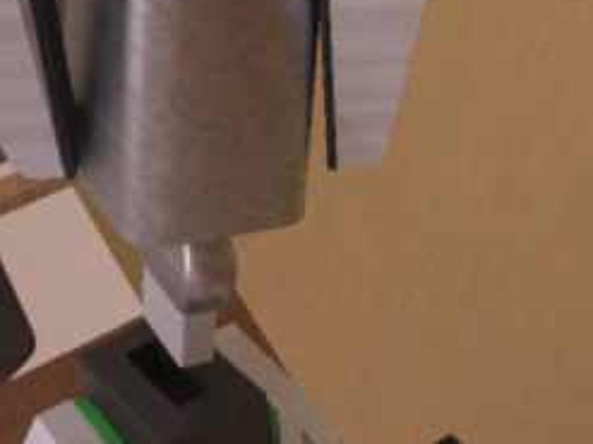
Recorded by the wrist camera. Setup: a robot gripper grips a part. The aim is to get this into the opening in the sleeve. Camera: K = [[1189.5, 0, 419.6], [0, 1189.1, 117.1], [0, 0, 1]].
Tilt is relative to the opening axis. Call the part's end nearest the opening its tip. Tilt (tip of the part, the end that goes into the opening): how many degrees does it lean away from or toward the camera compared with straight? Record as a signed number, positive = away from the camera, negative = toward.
-4.2°
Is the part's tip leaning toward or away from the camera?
It's leaning toward the camera.
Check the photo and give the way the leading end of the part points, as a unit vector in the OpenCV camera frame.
[-0.11, 0.93, 0.36]
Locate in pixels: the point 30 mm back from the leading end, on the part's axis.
(186, 77)
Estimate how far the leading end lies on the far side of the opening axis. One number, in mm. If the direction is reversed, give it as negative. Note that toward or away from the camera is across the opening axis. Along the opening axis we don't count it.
0.8
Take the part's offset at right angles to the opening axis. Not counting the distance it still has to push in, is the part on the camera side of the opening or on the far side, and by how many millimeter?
On the far side, 0.8 mm.
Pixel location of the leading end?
(177, 337)
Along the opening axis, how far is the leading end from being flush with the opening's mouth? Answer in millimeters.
3.5 mm
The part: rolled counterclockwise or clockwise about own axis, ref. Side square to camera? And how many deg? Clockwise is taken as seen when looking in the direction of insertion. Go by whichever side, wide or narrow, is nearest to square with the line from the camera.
Counterclockwise, 22.4 degrees
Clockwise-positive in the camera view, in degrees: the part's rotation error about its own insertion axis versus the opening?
8.3°
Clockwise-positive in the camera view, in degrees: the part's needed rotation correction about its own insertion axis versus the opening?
-8.3°
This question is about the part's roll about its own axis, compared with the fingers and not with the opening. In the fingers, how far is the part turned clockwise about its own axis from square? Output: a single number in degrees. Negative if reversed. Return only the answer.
-28.1
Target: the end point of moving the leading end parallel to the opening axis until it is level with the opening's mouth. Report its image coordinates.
(182, 362)
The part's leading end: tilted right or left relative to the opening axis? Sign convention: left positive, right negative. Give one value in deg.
12.0
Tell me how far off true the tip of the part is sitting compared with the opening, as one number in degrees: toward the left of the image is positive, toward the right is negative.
12.0°
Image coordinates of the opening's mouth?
(166, 371)
